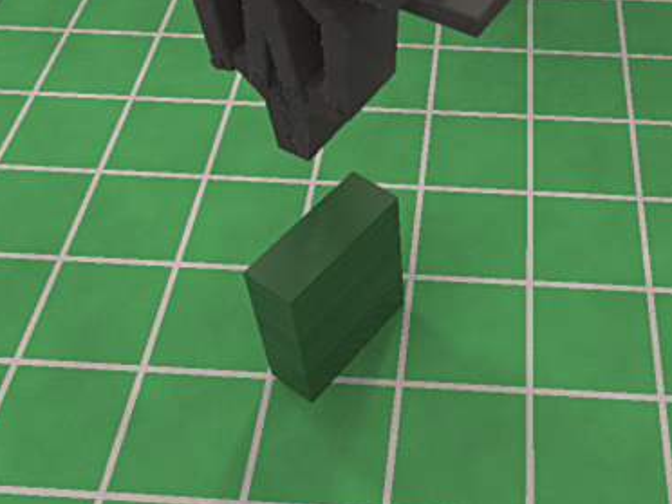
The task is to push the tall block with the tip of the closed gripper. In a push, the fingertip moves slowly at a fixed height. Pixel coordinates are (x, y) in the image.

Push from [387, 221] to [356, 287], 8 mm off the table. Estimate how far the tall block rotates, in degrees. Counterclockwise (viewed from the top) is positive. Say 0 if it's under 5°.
0

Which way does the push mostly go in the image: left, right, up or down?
down
